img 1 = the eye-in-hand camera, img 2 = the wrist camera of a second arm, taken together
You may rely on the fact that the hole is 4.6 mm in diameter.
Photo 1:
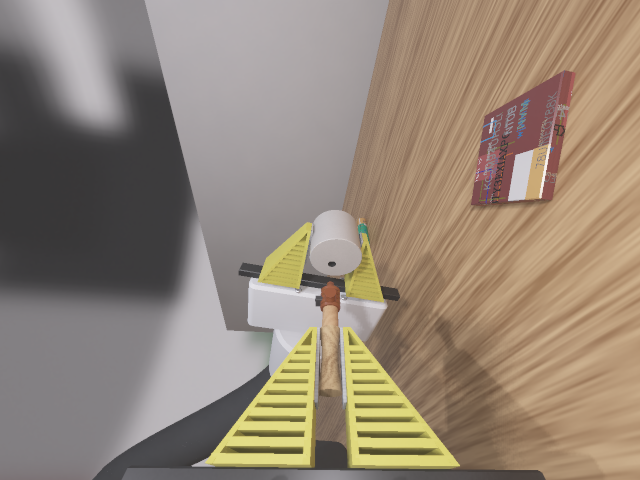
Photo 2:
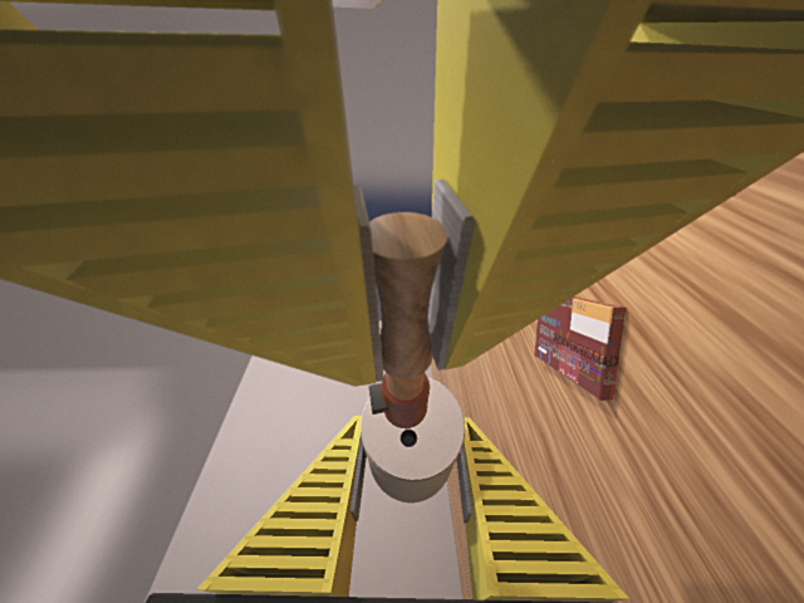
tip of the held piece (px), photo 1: [330, 283]
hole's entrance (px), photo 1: [331, 264]
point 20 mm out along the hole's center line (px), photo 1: [332, 291]
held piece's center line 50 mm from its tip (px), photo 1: [329, 388]
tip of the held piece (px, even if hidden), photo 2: [405, 414]
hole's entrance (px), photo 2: [408, 438]
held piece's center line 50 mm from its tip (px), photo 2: [404, 243]
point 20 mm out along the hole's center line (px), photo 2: [410, 407]
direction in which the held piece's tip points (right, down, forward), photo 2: [-0.01, 0.70, 0.71]
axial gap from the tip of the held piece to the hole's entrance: 15.5 mm
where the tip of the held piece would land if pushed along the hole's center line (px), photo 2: [404, 436]
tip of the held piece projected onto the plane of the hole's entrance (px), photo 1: [330, 263]
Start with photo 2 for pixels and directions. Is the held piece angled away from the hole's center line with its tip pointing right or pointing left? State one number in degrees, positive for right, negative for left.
1
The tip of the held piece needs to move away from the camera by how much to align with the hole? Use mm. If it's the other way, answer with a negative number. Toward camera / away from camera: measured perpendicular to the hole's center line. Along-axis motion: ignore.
-0.2
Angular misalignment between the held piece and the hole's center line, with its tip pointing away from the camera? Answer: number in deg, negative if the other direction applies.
1
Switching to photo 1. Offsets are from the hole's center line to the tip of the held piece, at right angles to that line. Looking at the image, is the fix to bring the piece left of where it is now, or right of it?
The fix is to bring it right.
